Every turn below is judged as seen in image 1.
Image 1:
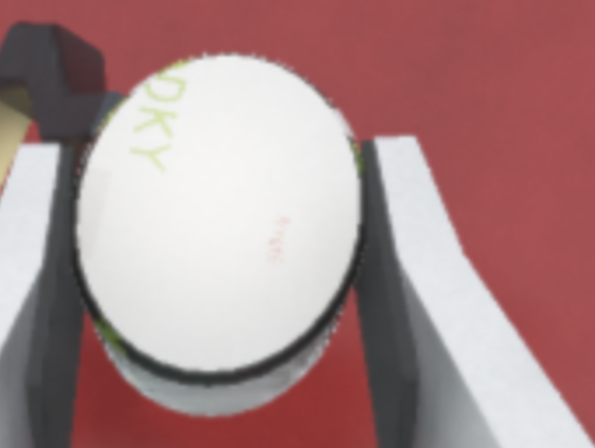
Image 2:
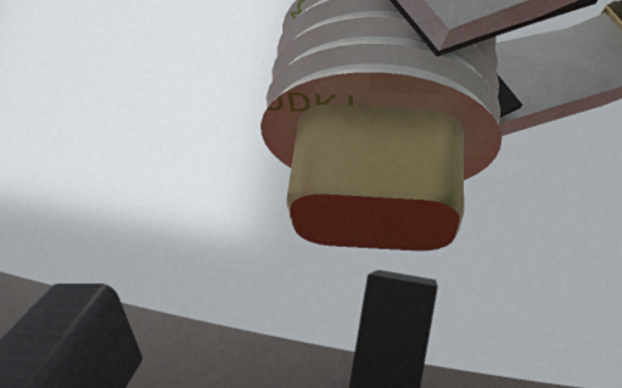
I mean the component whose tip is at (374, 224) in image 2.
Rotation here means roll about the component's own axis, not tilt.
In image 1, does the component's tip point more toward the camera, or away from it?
away

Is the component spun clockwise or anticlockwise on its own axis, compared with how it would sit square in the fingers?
clockwise
